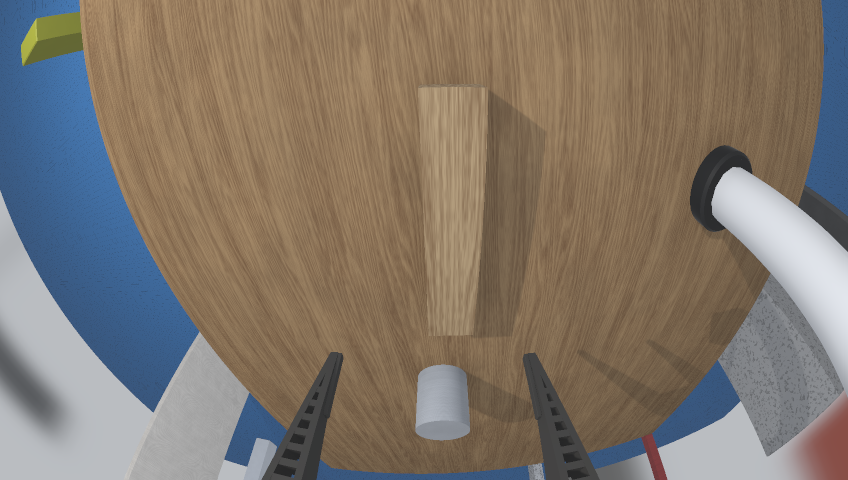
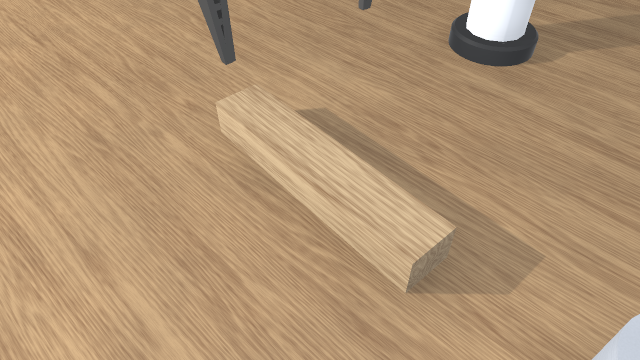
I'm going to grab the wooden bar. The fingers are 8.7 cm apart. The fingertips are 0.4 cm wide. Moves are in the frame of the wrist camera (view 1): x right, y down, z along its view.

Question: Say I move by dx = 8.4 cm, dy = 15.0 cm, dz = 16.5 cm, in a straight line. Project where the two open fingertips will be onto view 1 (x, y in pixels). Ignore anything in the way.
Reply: [463, 423] and [537, 417]

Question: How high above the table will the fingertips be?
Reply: 7.0 cm

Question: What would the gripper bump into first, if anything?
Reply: The cylinder
